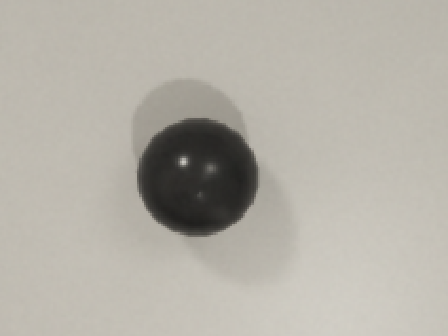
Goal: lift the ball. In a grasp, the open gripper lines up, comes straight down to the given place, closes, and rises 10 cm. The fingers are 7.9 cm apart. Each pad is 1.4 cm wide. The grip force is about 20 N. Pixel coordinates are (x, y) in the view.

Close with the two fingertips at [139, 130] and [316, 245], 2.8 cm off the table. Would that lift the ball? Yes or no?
Yes
